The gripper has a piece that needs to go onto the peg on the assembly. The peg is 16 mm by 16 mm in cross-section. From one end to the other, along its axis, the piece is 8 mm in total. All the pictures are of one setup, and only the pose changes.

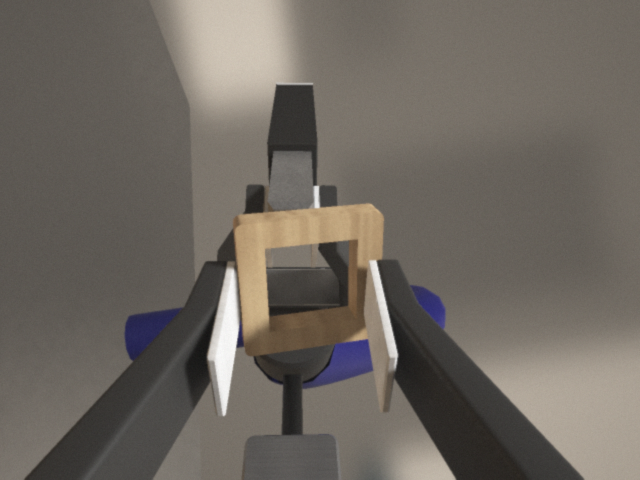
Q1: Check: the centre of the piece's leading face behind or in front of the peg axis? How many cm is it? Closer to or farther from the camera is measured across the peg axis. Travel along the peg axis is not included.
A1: 0.00 cm
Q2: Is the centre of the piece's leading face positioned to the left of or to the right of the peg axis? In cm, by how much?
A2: right, 0.52 cm
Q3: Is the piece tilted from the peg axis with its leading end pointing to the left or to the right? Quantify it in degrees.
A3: left, 11°
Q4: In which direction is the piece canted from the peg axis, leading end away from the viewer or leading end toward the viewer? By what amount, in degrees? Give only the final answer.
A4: away, 11°
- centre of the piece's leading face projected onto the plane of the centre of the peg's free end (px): (305, 224)

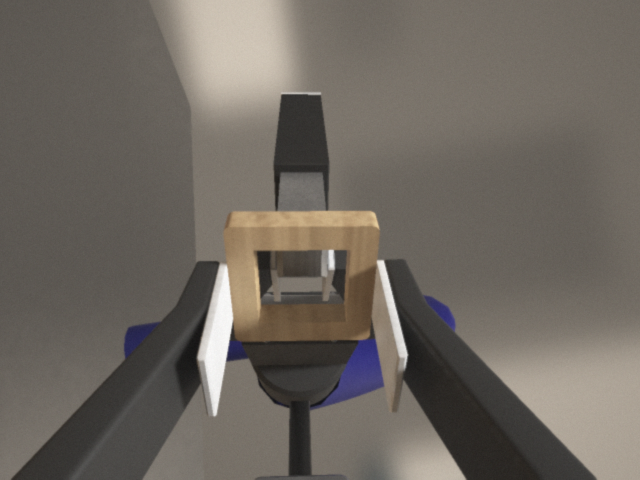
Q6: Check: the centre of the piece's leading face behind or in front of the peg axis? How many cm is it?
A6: 0.00 cm
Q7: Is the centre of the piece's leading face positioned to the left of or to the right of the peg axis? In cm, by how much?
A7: 0.00 cm
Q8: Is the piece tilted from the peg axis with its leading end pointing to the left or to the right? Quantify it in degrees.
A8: 0°
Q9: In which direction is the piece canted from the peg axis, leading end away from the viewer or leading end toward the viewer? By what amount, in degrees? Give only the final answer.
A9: 0°
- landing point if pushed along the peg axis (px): (302, 260)

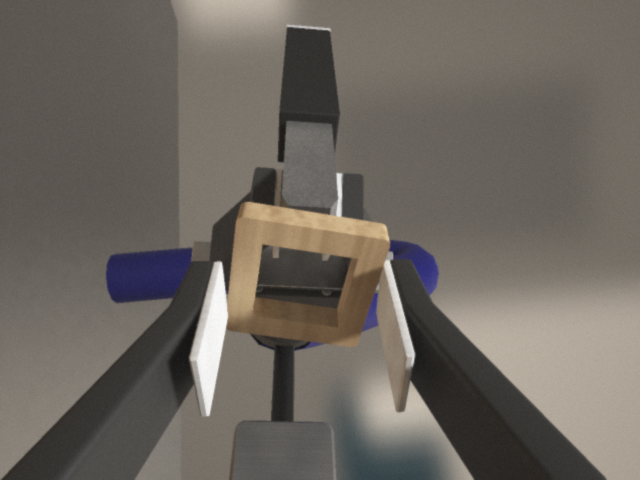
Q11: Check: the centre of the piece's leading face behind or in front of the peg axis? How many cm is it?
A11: behind, 1.36 cm
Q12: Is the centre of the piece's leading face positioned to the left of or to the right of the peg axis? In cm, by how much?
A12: left, 0.15 cm
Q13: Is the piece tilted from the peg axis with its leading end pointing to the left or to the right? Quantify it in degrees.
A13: right, 1°
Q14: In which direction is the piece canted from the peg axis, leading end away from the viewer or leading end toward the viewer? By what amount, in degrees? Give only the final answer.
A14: away, 7°
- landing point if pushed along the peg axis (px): (303, 257)

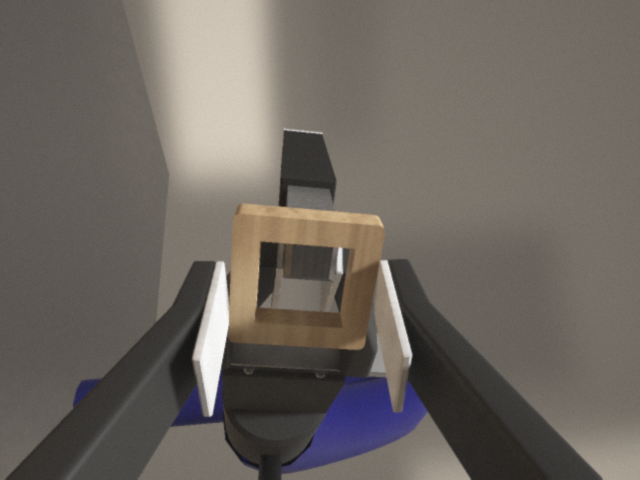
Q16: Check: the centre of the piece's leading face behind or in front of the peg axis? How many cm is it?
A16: behind, 0.38 cm
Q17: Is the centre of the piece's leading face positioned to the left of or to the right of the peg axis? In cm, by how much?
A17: left, 0.29 cm
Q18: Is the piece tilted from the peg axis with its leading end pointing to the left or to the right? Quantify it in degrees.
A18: 0°
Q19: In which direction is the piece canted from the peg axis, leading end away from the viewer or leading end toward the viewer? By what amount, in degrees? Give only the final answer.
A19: 0°
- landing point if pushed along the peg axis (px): (302, 271)

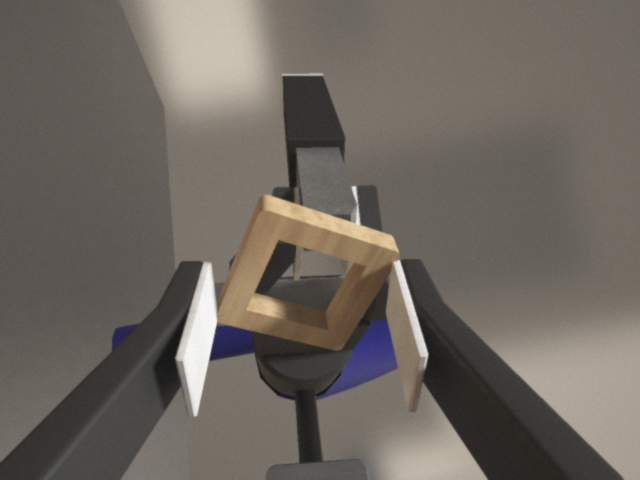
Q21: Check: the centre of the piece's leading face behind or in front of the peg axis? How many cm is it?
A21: behind, 0.83 cm
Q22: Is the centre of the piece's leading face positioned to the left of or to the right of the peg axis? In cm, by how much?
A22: left, 0.96 cm
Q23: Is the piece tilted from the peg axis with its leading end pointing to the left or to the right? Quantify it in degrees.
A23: 0°
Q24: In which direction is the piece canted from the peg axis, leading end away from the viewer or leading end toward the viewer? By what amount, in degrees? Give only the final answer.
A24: toward, 1°
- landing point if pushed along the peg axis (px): (302, 259)

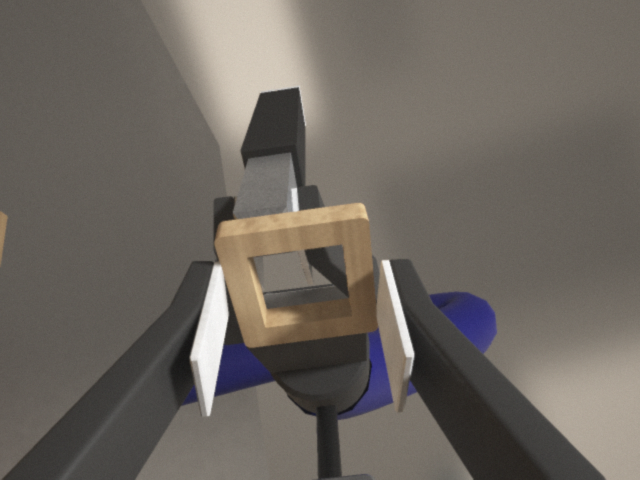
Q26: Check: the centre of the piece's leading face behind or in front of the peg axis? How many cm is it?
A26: behind, 0.87 cm
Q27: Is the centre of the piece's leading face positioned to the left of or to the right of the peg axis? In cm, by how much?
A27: right, 1.16 cm
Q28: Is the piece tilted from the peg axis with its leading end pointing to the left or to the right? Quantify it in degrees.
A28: left, 2°
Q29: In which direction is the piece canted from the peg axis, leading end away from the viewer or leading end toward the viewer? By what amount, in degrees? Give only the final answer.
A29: toward, 3°
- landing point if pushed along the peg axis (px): (301, 263)

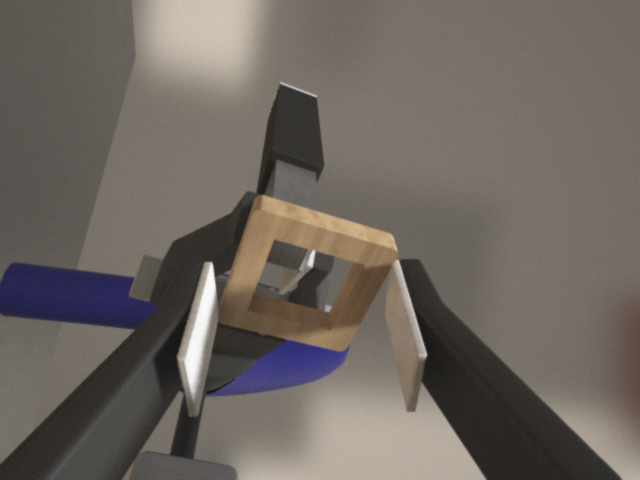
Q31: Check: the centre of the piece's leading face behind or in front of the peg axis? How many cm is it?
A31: behind, 0.13 cm
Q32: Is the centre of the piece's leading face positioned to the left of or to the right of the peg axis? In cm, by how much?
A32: right, 0.51 cm
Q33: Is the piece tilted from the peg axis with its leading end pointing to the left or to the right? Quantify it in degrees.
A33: 0°
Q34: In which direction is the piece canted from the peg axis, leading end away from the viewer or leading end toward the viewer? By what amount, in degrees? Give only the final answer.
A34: 0°
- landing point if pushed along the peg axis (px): (303, 253)

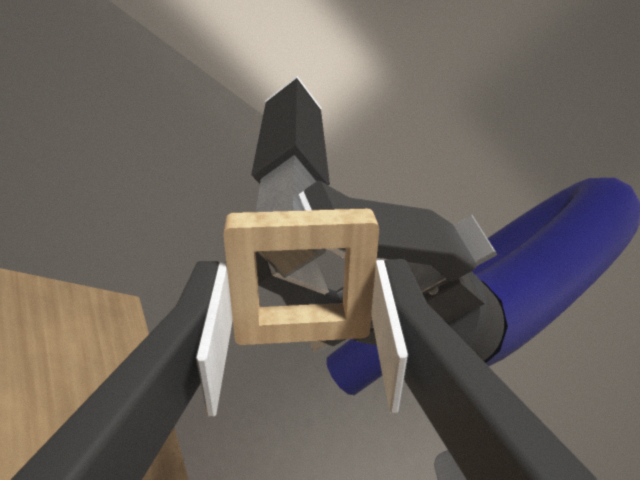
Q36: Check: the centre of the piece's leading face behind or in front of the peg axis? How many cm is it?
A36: behind, 0.54 cm
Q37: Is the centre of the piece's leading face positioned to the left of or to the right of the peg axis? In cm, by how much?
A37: right, 0.39 cm
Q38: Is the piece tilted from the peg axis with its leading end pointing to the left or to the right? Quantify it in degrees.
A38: left, 3°
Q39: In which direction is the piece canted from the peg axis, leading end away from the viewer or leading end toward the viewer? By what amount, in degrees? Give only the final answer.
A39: away, 1°
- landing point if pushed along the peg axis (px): (301, 267)
